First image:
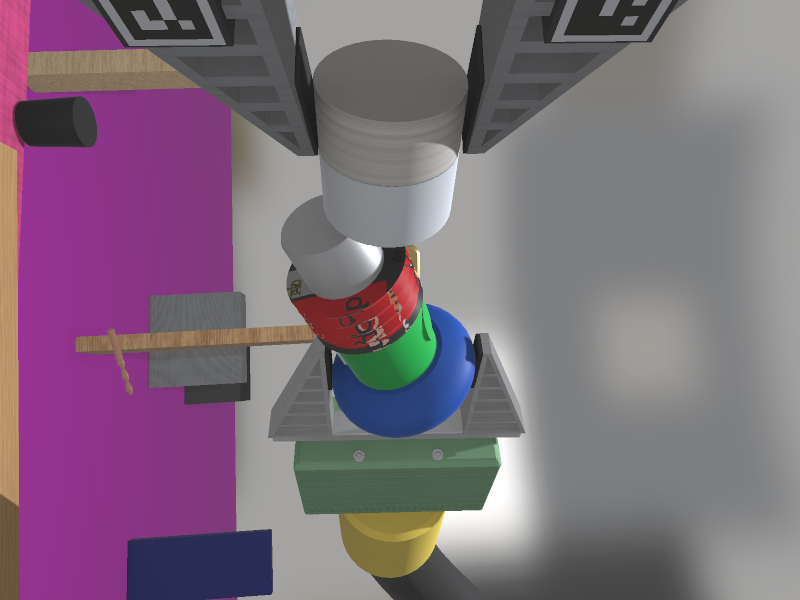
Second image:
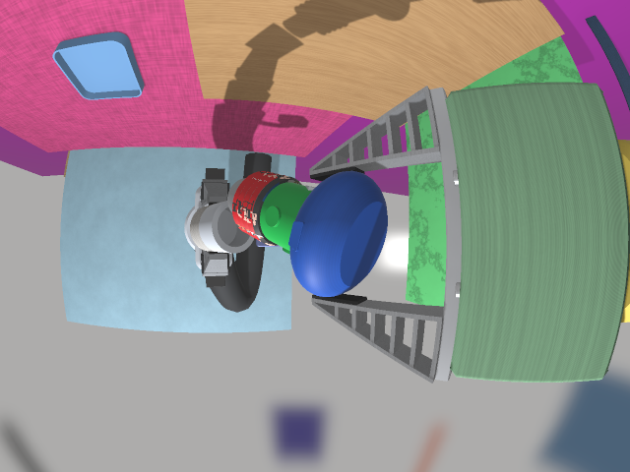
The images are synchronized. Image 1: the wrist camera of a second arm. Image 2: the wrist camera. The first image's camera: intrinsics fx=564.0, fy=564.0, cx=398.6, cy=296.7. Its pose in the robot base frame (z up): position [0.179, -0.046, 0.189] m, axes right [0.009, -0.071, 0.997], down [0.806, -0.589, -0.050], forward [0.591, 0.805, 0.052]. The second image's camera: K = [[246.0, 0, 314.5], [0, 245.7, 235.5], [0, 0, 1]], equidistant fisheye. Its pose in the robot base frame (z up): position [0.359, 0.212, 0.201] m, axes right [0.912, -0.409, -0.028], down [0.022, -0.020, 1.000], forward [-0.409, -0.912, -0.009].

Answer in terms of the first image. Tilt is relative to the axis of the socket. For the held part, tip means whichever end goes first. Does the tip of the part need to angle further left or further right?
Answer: Further right
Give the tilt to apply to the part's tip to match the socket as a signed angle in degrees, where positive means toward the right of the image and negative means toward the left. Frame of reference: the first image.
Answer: +19°
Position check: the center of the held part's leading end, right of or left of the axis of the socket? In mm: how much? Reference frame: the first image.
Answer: 18.7 mm left
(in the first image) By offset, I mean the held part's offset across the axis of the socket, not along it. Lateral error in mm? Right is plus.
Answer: -18.7 mm
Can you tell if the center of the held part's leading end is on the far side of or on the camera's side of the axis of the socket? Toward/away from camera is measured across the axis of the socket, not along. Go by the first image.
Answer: camera's side
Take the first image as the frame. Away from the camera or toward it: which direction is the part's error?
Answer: Toward the camera.
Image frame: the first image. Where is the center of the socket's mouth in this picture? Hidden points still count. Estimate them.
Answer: (387, 201)
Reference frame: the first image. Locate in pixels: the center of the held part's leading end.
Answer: (320, 222)
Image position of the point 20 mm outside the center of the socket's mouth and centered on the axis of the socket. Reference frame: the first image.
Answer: (385, 252)
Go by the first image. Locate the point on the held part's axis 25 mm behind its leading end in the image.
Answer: (352, 279)
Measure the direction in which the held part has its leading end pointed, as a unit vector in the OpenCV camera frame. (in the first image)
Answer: [-0.29, -0.60, -0.75]
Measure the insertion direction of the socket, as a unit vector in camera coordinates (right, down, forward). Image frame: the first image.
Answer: [0.04, -0.63, -0.78]
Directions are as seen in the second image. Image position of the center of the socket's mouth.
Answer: (235, 226)
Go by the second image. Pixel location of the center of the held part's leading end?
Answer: (243, 197)
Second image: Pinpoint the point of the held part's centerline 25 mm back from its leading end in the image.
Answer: (266, 206)
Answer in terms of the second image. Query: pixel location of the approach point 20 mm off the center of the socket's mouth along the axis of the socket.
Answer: (253, 224)
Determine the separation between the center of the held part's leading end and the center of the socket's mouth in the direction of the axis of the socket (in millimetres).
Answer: 5.7
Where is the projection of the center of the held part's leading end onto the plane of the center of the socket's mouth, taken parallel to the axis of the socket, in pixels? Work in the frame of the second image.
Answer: (238, 198)
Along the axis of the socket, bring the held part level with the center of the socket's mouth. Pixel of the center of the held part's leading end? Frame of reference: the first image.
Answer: (318, 207)
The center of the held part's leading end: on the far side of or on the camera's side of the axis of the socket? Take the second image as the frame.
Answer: far side
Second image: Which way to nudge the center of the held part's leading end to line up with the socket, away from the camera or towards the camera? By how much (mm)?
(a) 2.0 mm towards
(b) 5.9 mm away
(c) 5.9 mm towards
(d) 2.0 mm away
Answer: c
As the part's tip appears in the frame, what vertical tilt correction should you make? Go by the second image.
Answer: Tip tilted down
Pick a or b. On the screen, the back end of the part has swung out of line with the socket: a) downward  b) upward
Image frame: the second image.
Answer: a
